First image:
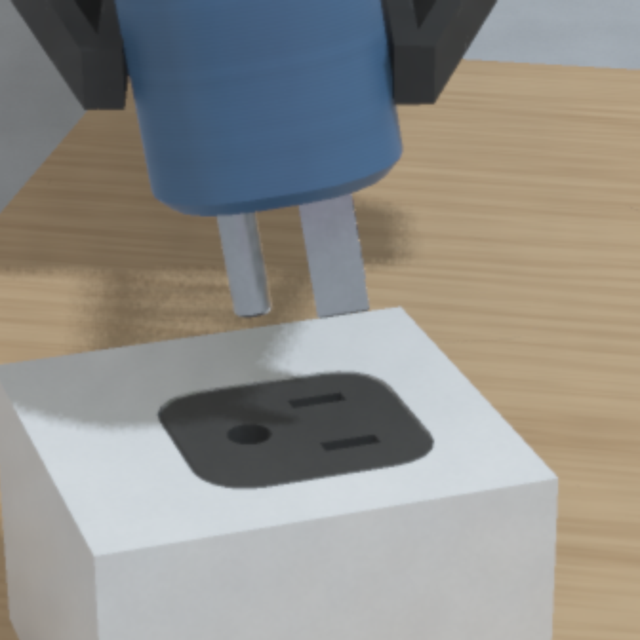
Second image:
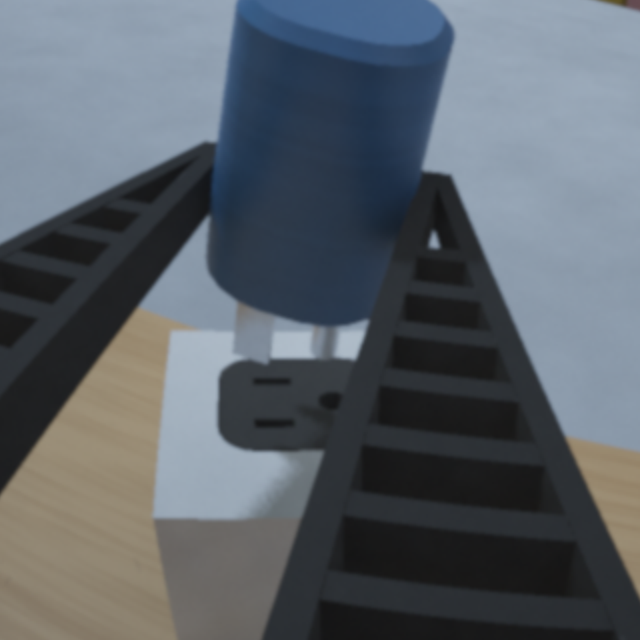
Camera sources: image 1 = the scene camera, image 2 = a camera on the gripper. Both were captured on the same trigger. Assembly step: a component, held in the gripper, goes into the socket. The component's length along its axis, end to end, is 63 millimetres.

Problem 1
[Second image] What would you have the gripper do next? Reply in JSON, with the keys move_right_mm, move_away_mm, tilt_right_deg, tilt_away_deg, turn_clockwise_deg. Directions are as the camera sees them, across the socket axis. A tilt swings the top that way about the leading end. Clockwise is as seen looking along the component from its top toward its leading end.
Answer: {"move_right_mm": 1.8, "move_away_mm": 2.9, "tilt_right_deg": -7, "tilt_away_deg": 9, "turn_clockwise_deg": -17}

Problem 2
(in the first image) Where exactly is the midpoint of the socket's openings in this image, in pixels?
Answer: (294, 427)

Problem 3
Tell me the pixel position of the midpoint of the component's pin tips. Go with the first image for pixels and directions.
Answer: (301, 305)

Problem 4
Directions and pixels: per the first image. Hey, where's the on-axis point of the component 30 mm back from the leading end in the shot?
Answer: (259, 66)

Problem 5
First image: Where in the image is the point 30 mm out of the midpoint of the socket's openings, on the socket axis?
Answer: (291, 201)

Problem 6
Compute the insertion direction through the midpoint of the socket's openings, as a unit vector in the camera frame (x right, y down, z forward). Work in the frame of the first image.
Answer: [0.00, 0.89, 0.46]

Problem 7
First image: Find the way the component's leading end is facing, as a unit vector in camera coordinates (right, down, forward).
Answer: [0.16, 0.92, 0.35]

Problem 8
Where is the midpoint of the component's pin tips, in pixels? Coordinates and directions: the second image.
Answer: (289, 342)

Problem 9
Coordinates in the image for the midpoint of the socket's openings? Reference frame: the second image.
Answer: (301, 401)

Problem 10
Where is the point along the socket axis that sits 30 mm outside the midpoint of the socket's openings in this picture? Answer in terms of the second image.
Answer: (300, 260)

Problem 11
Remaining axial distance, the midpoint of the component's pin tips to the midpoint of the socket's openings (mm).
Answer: 15.1 mm

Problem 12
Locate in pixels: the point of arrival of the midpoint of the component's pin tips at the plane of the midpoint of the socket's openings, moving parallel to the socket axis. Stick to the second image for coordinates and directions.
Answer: (291, 410)

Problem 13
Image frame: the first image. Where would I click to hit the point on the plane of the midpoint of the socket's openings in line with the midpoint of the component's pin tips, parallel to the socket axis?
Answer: (302, 415)

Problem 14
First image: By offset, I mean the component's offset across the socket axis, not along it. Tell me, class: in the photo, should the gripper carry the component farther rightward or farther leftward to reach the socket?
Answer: It should carry it farther leftward.

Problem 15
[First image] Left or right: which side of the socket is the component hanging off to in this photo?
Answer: right
